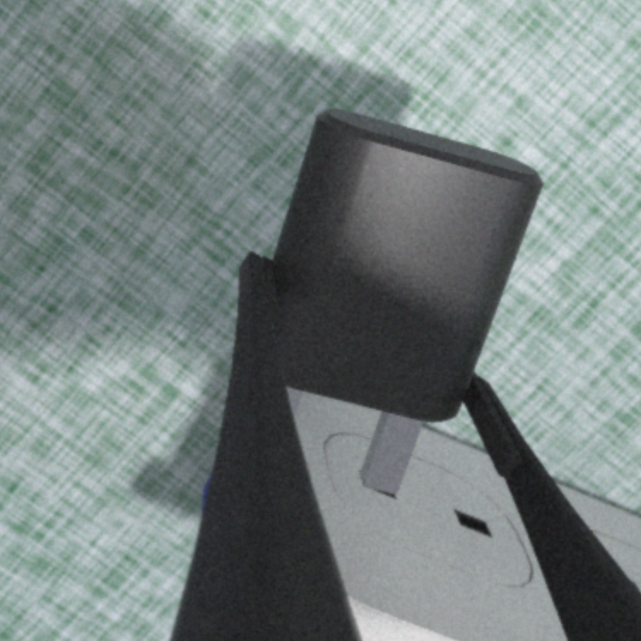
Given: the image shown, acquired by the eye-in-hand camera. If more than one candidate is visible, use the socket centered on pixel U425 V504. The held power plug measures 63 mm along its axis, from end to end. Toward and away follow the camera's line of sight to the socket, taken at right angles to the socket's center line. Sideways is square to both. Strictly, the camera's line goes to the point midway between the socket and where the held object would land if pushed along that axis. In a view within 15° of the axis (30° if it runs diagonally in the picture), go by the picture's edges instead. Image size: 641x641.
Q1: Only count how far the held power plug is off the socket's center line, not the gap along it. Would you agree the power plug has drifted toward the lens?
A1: Yes
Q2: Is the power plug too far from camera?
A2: No
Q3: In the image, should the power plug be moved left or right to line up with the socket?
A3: Right
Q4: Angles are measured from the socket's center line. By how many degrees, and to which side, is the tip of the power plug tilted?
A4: 8° to the right
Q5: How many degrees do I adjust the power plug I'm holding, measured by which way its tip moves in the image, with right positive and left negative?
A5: -8°
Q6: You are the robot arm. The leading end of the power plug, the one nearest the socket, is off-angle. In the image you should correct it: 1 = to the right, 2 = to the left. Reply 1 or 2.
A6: 2
